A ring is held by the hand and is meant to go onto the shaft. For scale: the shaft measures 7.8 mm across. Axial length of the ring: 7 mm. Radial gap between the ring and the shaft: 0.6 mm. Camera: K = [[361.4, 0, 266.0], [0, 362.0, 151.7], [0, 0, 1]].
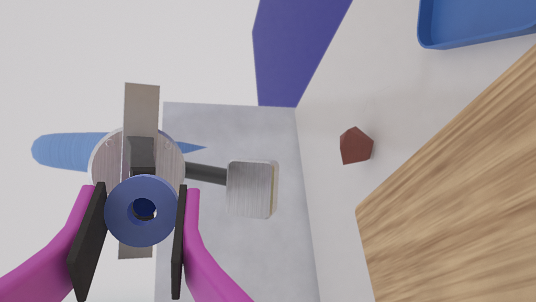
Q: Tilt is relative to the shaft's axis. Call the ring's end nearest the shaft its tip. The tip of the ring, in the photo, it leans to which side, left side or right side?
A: right

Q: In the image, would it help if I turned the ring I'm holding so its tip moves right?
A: No
